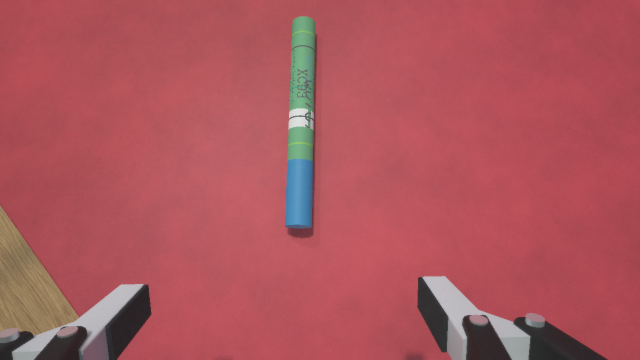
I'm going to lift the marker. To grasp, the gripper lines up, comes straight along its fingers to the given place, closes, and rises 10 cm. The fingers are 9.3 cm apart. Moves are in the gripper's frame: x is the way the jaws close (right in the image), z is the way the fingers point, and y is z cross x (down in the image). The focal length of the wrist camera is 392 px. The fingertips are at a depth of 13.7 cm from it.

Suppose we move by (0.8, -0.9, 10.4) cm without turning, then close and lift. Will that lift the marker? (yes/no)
yes

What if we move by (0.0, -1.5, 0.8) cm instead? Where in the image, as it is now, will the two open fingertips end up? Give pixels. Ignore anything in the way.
(155, 248) and (412, 242)

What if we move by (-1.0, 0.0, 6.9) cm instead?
(184, 235) and (363, 231)

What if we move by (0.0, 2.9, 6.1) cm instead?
(203, 294) and (383, 289)
